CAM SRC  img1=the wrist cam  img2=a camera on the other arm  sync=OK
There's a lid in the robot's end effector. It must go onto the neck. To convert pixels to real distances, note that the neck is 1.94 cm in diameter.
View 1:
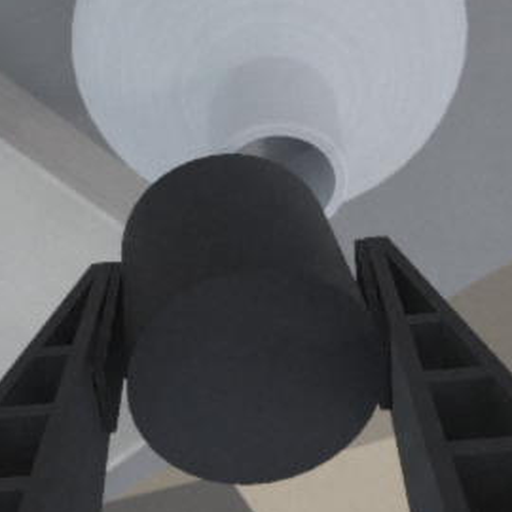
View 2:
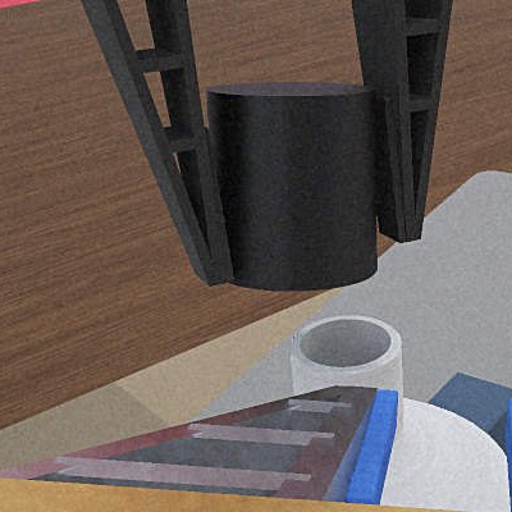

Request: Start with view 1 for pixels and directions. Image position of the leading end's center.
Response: [226, 250]
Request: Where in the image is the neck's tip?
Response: [277, 184]
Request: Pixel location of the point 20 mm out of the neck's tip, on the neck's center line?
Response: [283, 282]
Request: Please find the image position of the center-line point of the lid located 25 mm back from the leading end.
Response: [252, 361]
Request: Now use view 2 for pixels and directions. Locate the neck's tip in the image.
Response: [345, 342]
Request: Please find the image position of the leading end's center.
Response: [298, 270]
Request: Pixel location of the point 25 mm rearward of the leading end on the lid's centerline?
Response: [292, 115]
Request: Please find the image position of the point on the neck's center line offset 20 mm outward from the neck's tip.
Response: [338, 237]
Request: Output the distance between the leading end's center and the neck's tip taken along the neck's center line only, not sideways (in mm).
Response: 15.0 mm
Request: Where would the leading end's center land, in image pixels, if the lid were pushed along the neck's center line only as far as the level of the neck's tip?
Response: [305, 348]
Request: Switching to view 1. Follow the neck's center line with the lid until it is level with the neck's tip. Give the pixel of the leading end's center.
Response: [225, 180]
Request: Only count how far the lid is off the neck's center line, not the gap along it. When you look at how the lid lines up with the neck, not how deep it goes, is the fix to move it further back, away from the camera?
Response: Yes
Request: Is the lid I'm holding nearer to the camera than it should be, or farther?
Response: It's nearer than it should be.
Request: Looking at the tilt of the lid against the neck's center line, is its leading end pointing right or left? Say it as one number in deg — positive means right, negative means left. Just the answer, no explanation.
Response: -7
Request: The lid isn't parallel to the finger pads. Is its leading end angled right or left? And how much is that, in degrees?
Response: Left, 6°
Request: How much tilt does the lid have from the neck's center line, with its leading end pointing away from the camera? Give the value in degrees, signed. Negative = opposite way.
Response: 12
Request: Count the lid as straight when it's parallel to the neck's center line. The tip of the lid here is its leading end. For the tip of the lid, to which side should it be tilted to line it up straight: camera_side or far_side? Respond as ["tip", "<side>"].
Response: ["tip", "camera_side"]
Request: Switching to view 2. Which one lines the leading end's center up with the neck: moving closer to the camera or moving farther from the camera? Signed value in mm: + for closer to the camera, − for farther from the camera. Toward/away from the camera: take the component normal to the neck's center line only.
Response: -1.0
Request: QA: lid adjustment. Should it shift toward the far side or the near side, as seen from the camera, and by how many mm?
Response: Far side, 1.0 mm
